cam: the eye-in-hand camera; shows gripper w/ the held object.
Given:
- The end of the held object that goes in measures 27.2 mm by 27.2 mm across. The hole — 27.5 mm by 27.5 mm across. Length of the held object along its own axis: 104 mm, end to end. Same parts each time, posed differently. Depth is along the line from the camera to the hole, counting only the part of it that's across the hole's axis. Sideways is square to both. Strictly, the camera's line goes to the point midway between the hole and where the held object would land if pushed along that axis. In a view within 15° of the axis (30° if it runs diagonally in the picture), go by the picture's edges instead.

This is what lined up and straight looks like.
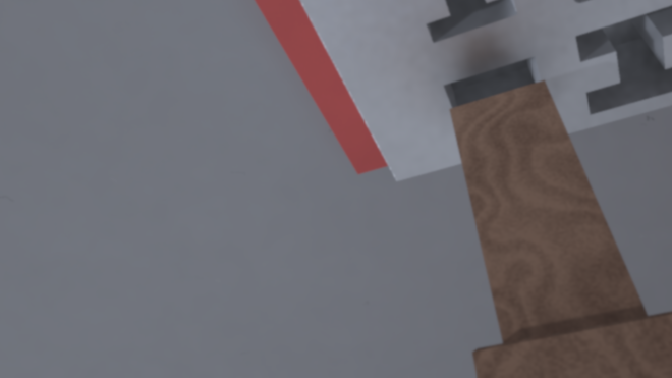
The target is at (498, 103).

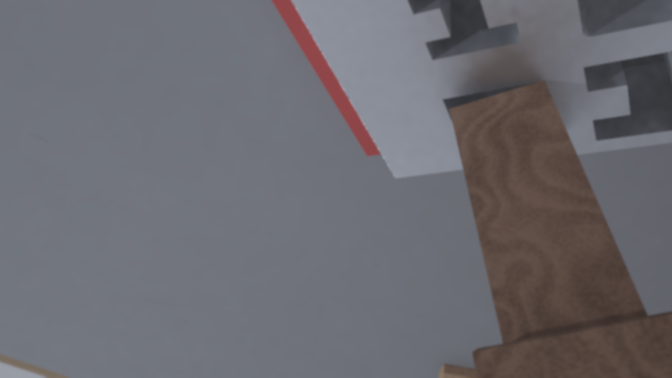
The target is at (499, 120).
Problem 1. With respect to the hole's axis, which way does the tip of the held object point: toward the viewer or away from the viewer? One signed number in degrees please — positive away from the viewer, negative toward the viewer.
+6

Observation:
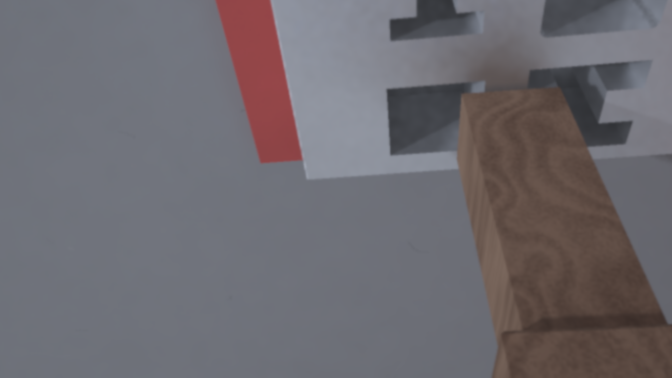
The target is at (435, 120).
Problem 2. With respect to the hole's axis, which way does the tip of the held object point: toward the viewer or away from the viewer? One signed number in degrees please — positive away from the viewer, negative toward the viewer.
0

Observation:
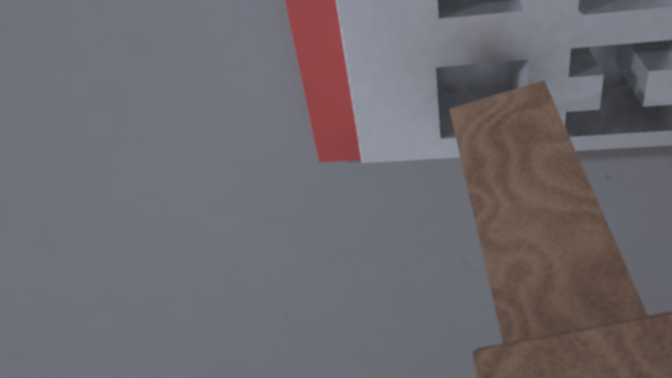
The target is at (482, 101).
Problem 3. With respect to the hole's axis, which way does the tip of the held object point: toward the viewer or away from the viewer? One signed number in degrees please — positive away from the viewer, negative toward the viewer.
-9

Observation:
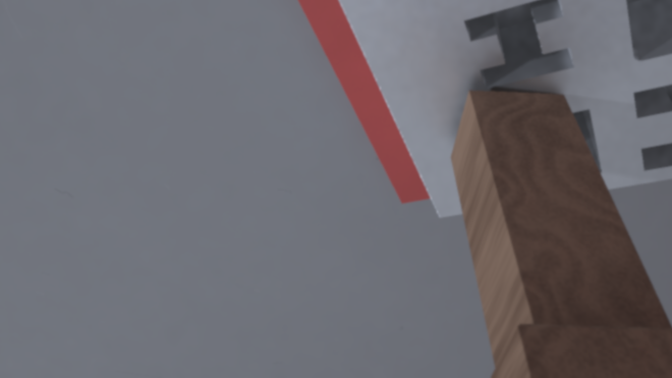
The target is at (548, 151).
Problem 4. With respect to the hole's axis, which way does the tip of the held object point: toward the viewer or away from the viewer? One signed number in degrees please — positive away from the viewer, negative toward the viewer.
-3

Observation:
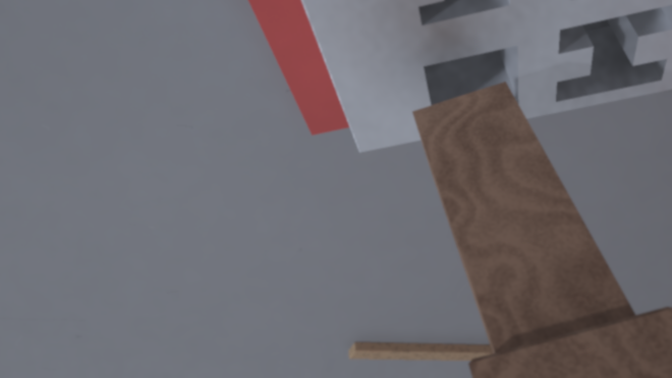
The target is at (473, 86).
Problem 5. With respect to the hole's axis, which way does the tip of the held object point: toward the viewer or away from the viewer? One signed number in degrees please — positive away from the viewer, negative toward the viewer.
+6

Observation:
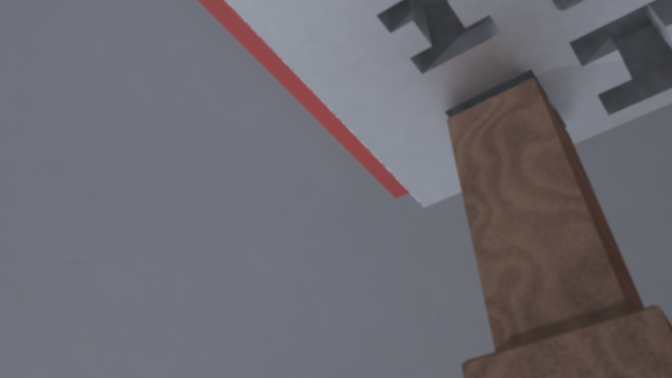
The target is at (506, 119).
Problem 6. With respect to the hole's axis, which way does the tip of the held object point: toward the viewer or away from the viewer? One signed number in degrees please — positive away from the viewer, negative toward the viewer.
0

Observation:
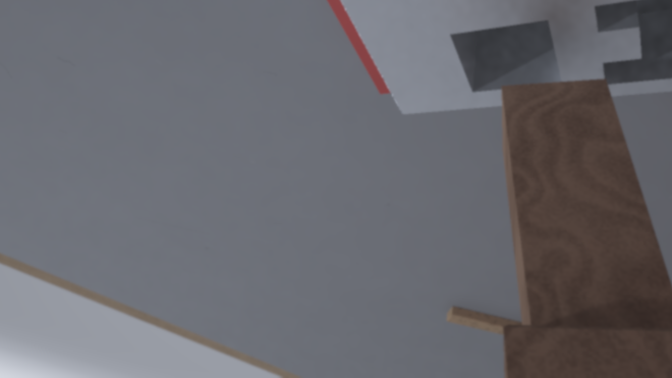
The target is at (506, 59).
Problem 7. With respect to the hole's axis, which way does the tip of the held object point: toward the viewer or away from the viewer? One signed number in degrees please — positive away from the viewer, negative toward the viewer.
+8
